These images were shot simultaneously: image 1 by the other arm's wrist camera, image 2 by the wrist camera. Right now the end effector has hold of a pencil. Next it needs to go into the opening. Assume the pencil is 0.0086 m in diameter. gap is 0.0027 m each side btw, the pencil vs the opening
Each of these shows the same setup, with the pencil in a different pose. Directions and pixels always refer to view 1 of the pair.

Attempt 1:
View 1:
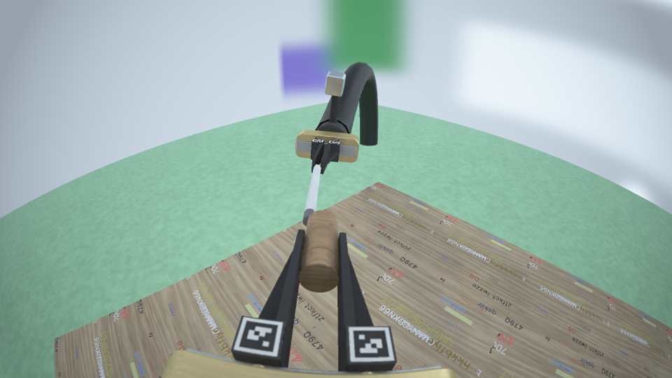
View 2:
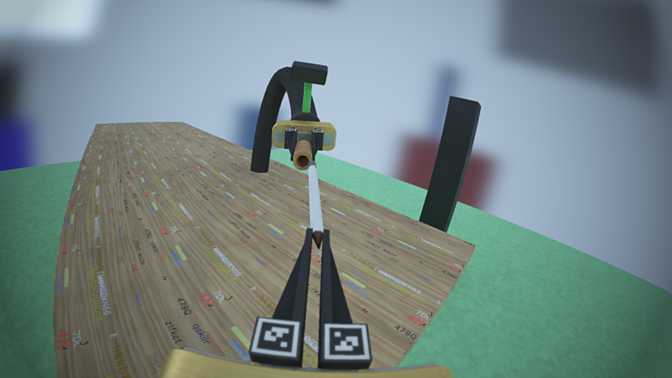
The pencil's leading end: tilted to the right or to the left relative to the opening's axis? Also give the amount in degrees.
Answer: 0 deg
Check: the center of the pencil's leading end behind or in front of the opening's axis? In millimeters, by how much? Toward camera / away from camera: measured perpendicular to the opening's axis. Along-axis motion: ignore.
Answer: 2.3 mm behind
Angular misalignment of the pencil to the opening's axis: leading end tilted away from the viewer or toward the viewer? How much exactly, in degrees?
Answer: 2 deg toward
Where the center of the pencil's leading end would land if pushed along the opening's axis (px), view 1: (307, 224)

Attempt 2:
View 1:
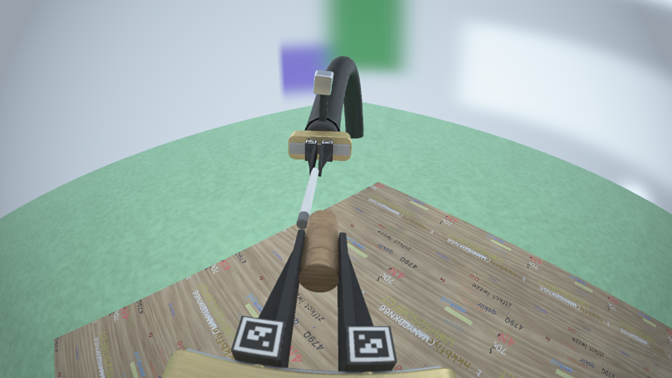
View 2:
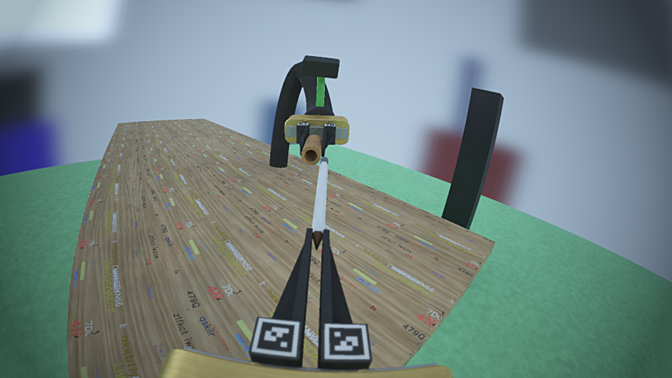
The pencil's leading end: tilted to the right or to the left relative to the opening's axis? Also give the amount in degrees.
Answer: 1 deg left
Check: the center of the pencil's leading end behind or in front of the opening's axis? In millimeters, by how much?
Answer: 4.7 mm behind
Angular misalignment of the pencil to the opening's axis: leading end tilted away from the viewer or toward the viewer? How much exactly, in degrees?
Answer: 3 deg toward
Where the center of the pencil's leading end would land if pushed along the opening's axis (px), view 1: (301, 225)
